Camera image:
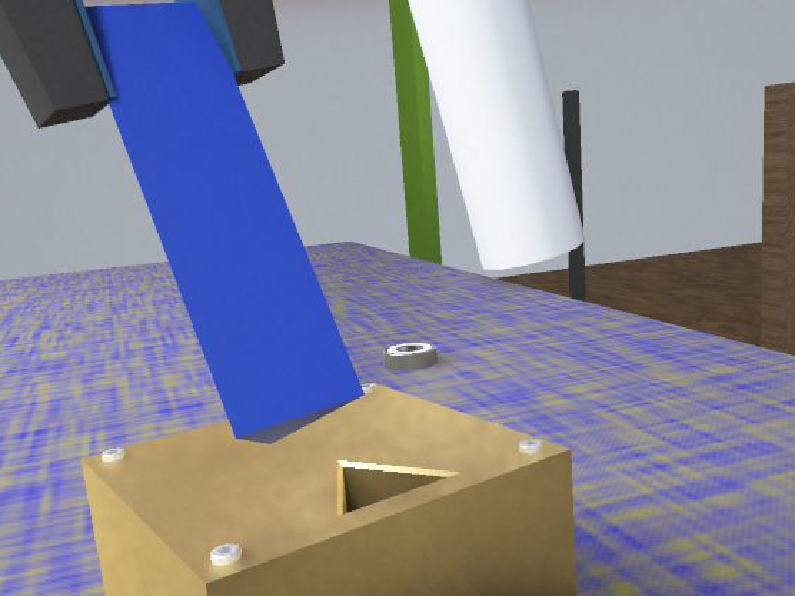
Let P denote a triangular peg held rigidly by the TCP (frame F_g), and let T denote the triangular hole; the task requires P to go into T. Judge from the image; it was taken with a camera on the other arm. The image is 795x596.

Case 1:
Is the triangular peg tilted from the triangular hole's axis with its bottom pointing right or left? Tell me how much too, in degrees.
right, 16°

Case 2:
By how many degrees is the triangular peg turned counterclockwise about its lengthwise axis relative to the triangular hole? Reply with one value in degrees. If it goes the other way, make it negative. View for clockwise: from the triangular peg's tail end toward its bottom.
-3

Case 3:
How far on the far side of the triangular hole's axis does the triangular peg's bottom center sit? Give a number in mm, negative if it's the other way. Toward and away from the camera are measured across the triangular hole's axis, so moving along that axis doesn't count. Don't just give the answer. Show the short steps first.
Bottom at (291, 425), triangular hole at (379, 481)
Gap along the axis ≈ 15.3 mm
Pushed straight in, it lands at (301, 509)
Its miss has a component of 18.4 px toward the camera
Scale that way ≈ 2.19 px/mm
Offset = 18.4 / 2.19 = 8.4 mm
Answer: -8.4

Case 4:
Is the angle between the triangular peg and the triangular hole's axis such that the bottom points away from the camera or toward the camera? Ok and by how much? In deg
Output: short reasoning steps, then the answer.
If it were straight, the triangular peg would be seen about 72° from end-on
It's seen about 98° from end-on
Its tail end leans 98 - 72 = 26° away from the camera, so its bottom points toward the camera
Answer: toward, 26°
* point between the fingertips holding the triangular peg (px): (164, 95)
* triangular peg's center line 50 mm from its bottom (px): (190, 167)
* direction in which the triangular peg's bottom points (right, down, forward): [0.39, 0.91, -0.16]
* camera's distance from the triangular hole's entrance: 15.5 cm
